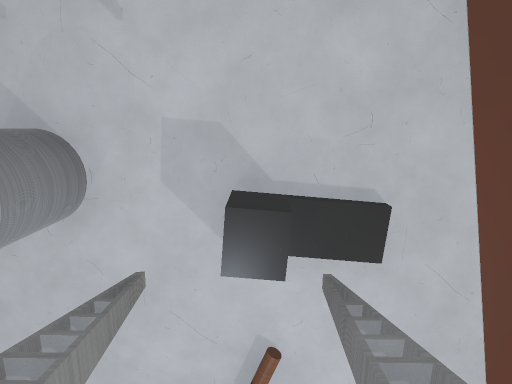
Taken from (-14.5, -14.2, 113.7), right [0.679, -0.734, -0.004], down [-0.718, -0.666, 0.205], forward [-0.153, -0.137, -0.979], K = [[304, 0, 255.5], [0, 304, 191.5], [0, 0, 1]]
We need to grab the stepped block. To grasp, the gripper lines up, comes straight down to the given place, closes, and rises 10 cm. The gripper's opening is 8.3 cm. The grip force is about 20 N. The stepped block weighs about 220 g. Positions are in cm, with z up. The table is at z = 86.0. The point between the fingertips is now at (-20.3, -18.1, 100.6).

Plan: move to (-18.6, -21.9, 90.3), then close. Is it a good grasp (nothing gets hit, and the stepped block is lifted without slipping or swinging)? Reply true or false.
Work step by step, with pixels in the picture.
Open fingertips: (240, 232) and (343, 233)
Their height above the table: 4.3 cm
Way in: a finger hits the stepped block at (239, 245).
Answer: false

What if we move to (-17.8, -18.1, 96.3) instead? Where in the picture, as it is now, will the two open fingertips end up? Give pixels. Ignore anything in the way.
(198, 215) and (338, 216)

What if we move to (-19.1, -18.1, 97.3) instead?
(179, 236) and (325, 238)
